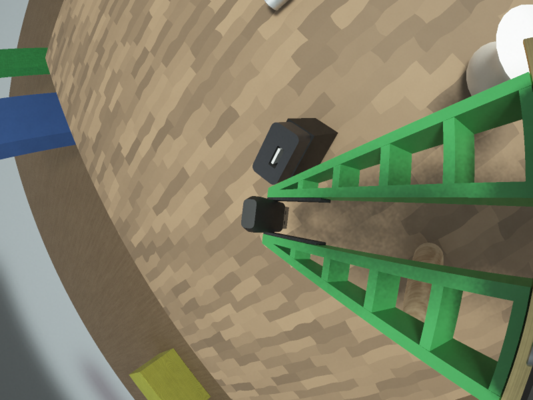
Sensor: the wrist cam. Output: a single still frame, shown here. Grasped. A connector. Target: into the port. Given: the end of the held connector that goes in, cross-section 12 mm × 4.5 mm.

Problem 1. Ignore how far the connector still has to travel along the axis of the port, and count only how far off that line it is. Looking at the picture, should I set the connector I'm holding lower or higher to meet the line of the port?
higher

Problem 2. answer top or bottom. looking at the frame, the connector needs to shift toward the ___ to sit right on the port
top

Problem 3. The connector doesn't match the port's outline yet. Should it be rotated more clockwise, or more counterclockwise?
It should be rotated more clockwise.

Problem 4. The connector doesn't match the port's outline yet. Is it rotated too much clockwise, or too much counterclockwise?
It's rotated too much counterclockwise.

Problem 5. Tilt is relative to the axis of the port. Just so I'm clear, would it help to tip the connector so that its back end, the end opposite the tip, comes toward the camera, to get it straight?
No

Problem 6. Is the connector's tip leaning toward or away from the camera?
It's leaning away from the camera.

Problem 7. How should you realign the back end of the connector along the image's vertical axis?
Tilt it down

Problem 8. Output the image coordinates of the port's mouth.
[276, 157]

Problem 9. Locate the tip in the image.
[284, 217]

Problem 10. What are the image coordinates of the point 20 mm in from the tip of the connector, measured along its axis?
[272, 216]

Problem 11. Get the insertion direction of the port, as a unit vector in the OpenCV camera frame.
[0.54, -0.25, 0.81]

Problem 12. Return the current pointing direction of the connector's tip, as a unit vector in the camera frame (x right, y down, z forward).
[0.35, 0.08, 0.93]

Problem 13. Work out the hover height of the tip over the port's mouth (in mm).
4.7

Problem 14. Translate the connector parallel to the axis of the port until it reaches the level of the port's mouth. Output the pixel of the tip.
[288, 215]

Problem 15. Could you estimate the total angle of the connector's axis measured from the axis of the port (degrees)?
23
